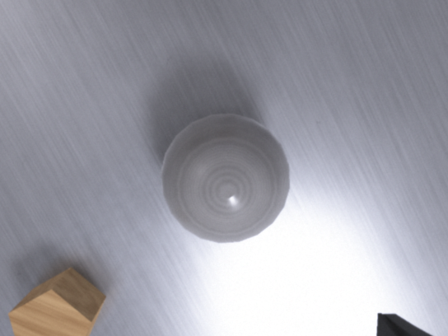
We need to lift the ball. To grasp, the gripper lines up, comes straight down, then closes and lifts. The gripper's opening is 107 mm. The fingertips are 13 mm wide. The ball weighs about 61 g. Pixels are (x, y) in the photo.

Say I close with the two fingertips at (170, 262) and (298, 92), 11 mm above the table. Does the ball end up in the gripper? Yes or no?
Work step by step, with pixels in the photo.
Way in: clear.
The fingers overlap it by 46 mm from their tips.
Width at the pads: 57 mm
Once gripped, the pads press on it head-on.
Weight: about 61 g
Center of mass: (225, 177), 6 mm horizontally from the middle of where it's gripped
The pads can hold that.
Answer: Yes
